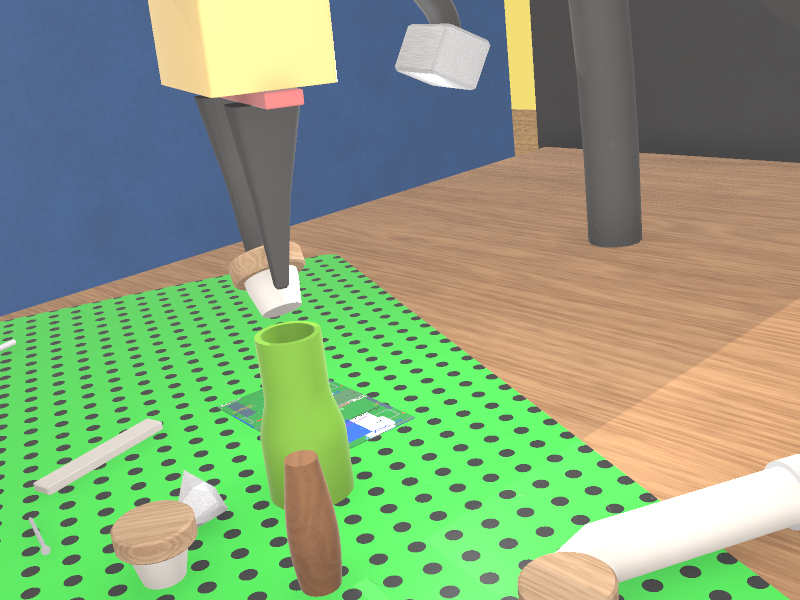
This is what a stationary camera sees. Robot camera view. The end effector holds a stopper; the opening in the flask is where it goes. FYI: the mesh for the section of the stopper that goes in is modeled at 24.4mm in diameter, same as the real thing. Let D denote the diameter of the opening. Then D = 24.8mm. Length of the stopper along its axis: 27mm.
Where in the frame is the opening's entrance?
[287, 332]
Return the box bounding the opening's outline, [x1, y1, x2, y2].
[260, 323, 314, 343]
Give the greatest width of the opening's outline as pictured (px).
55 px
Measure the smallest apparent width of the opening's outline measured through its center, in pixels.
18 px
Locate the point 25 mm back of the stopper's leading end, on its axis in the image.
[264, 260]
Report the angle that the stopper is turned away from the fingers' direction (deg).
33°
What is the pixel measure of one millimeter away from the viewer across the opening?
0.8
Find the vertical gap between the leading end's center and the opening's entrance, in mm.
10.1 mm
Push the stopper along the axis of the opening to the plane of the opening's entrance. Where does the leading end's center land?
[285, 330]
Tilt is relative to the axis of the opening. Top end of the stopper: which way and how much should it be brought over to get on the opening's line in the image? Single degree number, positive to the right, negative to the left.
10°
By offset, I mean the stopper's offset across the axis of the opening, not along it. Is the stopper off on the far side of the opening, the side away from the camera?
Yes
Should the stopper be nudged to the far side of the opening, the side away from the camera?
No
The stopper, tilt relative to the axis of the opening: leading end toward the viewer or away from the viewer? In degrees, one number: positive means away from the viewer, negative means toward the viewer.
-32
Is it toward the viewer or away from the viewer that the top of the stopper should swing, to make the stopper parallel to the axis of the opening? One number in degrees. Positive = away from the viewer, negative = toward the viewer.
-32
